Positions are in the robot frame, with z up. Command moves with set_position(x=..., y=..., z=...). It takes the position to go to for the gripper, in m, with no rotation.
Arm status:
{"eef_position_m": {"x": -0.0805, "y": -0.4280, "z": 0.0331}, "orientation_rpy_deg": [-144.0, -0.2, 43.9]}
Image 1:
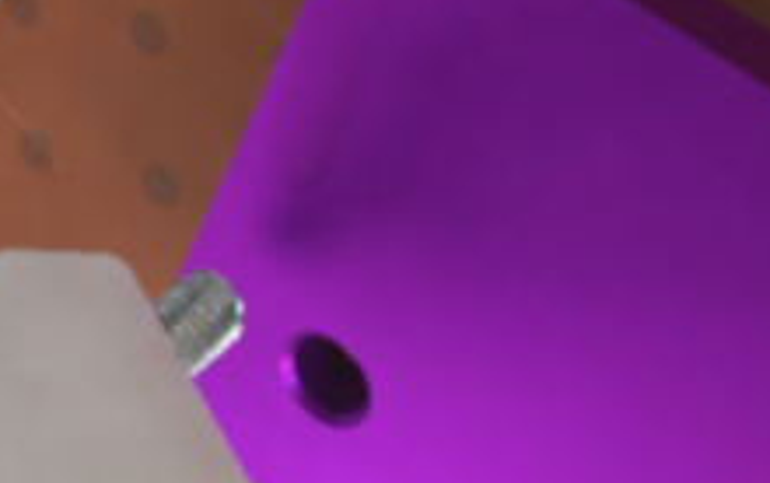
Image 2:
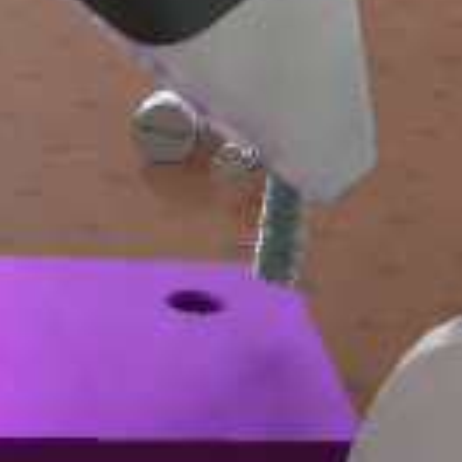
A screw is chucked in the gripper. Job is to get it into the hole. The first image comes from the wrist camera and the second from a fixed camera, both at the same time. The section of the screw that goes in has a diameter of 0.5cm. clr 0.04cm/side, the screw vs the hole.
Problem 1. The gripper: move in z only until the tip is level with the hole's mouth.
set_position(x=-0.0805, y=-0.4280, z=0.0284)
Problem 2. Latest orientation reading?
[-144.0, -0.2, 43.9]
